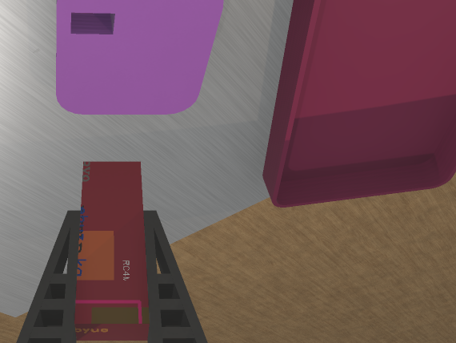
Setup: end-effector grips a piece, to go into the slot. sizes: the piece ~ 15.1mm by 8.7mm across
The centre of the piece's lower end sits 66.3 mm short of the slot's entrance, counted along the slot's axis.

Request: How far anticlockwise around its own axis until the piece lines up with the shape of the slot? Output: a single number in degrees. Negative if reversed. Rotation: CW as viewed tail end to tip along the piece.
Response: -5
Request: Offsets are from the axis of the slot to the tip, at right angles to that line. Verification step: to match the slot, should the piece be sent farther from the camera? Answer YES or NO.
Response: NO
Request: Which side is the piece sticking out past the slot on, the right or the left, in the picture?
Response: right
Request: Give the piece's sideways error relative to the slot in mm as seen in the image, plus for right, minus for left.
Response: +1.7 mm
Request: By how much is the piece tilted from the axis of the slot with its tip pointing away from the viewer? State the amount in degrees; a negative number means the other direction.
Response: +1
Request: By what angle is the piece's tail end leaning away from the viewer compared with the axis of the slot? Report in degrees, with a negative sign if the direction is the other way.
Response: -1
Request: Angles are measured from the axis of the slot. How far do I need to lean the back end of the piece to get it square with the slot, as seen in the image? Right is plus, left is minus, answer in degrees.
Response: 5°
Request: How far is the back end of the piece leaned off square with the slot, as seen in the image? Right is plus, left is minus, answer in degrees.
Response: -5°
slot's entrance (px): (92, 23)
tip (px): (112, 171)
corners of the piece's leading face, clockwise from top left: (83, 161), (140, 161), (139, 181), (84, 181)
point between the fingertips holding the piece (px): (111, 218)
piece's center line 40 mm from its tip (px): (112, 325)
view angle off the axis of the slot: 36°
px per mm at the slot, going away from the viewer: 2.2
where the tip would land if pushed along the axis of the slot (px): (97, 26)
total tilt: 5°
